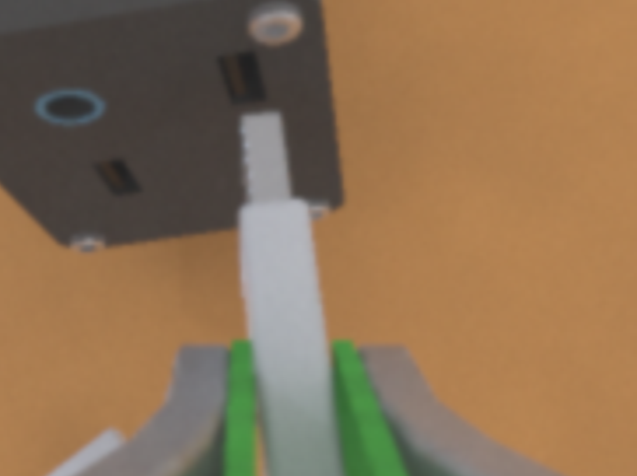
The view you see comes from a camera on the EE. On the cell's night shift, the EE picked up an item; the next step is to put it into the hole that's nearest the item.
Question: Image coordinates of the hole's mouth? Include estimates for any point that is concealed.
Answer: (243, 79)
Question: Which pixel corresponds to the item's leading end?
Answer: (259, 135)
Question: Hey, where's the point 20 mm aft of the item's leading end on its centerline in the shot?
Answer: (278, 294)
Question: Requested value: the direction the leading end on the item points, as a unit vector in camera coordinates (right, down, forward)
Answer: [-0.10, -0.93, 0.36]
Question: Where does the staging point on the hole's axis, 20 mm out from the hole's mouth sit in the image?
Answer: (260, 229)
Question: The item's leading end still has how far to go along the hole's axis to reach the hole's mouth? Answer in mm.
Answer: 7.5 mm
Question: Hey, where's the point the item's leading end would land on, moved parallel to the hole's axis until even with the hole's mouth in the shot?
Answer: (253, 81)
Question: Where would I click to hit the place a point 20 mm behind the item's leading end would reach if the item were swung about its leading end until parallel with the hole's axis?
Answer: (277, 292)
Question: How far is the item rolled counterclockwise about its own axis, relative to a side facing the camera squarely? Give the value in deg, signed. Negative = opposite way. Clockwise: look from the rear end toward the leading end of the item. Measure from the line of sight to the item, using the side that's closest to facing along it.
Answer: -4
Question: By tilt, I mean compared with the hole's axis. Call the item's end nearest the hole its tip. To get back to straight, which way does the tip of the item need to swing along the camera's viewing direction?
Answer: Away from the camera
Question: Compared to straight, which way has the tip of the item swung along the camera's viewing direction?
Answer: Toward the camera
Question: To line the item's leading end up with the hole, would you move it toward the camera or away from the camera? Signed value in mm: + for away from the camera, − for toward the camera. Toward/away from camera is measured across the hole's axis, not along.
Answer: -0.8
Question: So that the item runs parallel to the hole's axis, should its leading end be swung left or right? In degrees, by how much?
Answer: 0 degrees
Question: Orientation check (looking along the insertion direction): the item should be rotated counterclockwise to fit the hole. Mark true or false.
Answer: True
